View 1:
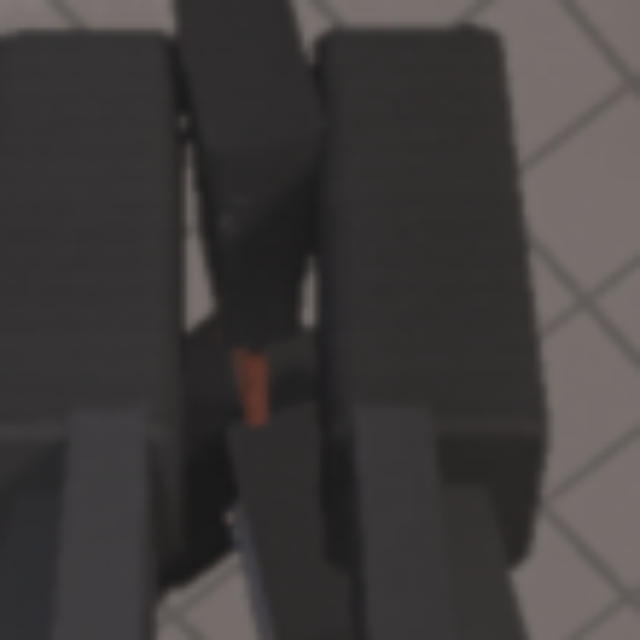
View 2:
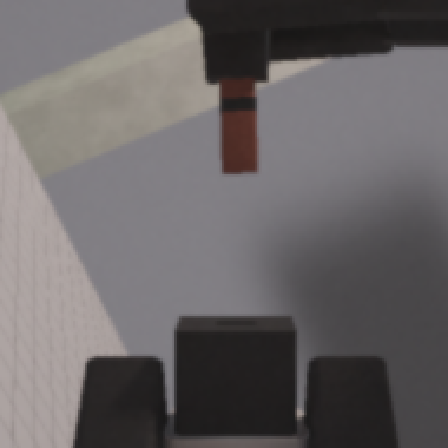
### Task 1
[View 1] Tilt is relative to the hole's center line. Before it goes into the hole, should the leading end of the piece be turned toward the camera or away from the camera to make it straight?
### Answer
away

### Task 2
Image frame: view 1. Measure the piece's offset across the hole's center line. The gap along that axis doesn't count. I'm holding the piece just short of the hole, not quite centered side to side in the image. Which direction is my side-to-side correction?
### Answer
Rightward.

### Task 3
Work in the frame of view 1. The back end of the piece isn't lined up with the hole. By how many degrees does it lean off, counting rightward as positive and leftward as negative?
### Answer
+7°

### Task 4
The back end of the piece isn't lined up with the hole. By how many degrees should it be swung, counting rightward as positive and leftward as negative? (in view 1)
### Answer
-7°

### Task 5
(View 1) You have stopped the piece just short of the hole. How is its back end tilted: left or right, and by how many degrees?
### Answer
Right, 7°

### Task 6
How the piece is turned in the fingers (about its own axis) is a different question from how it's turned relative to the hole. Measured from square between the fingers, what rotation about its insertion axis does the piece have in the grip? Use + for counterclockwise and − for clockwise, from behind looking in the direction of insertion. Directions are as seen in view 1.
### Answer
10°

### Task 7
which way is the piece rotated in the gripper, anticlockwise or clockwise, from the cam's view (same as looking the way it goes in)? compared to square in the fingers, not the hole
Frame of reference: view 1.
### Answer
anticlockwise

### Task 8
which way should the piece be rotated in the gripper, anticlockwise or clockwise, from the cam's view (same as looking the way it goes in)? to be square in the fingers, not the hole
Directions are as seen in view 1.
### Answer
clockwise
